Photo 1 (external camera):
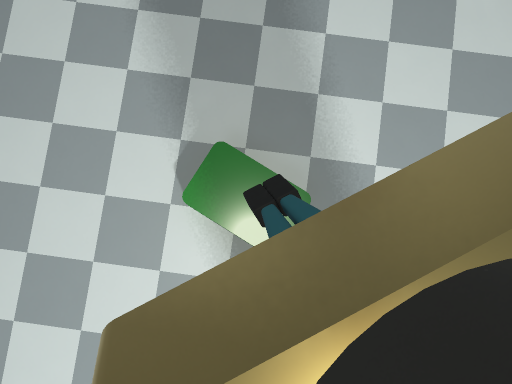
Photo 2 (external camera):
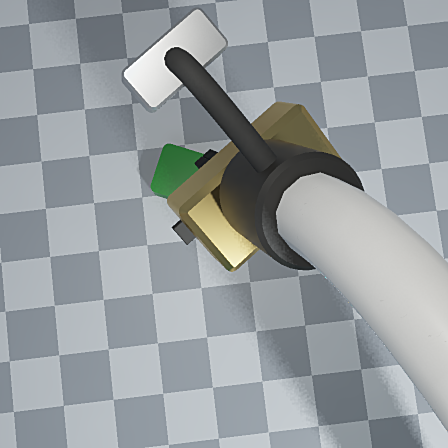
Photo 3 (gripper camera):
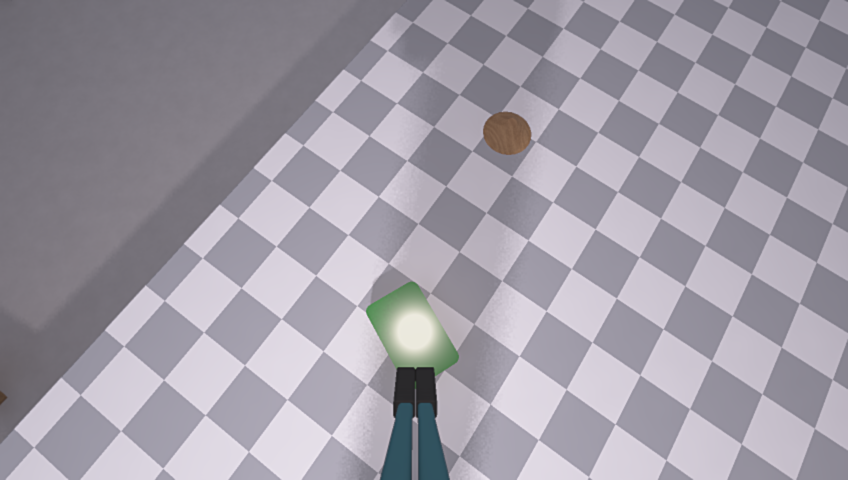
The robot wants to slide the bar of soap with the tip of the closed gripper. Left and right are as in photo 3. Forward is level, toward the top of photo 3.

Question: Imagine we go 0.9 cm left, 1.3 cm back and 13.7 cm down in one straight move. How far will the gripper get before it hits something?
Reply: All the way
